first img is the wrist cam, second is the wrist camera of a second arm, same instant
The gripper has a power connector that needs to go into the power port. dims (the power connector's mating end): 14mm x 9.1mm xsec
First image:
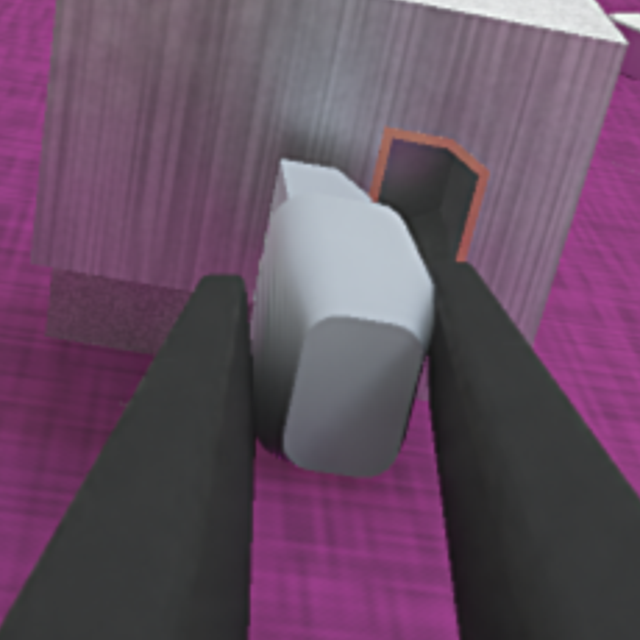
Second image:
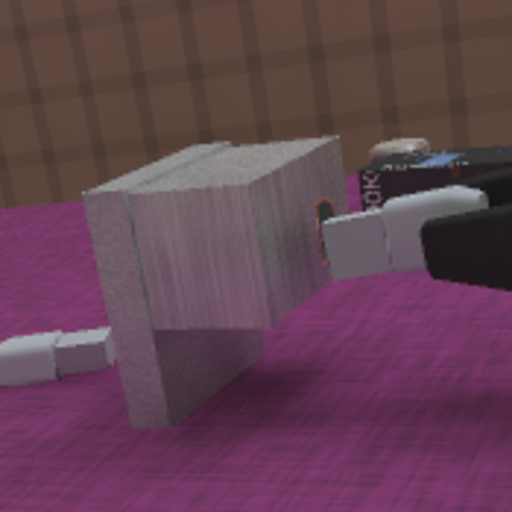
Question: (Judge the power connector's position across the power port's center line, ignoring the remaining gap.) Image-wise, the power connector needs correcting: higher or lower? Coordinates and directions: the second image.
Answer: Higher
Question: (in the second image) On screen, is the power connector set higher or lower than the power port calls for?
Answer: lower
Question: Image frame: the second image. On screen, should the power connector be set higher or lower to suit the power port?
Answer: higher
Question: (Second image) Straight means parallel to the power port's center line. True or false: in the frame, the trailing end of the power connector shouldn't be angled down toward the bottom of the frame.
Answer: False
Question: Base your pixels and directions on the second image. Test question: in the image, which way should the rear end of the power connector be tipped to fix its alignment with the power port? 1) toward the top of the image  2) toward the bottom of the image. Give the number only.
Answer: 2
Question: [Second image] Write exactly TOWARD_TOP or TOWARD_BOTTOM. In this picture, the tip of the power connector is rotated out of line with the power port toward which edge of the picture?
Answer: TOWARD_BOTTOM
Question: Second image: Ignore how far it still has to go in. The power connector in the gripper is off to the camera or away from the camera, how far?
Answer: To the camera, 9.8 mm.
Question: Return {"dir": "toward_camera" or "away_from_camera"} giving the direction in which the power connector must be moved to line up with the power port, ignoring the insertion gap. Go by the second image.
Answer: {"dir": "away_from_camera"}
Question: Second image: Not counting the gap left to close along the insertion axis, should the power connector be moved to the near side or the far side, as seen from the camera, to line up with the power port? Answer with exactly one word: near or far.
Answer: far
